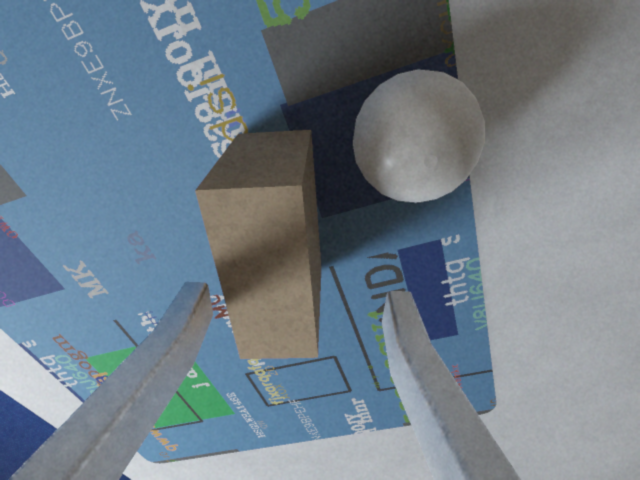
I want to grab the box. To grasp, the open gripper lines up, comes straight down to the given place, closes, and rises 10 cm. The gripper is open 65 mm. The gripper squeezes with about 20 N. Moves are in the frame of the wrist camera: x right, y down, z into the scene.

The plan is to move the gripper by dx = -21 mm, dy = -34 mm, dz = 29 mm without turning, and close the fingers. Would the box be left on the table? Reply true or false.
false

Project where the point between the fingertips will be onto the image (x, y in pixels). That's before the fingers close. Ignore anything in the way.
(255, 217)
